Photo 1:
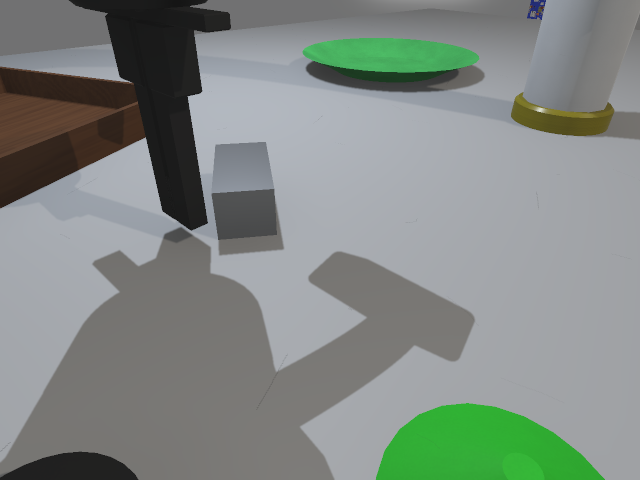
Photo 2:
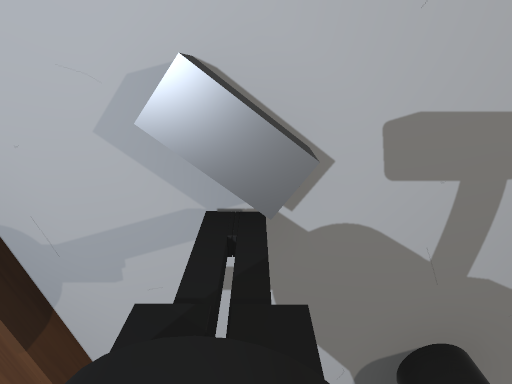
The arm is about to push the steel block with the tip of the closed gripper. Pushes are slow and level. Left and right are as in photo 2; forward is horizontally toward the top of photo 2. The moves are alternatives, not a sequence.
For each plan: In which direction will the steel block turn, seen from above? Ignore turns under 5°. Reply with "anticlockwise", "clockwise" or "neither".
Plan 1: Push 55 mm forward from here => anticlockwise
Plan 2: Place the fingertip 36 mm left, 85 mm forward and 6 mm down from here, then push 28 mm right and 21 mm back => clockwise
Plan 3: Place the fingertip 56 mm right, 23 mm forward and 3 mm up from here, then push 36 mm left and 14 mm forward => neither
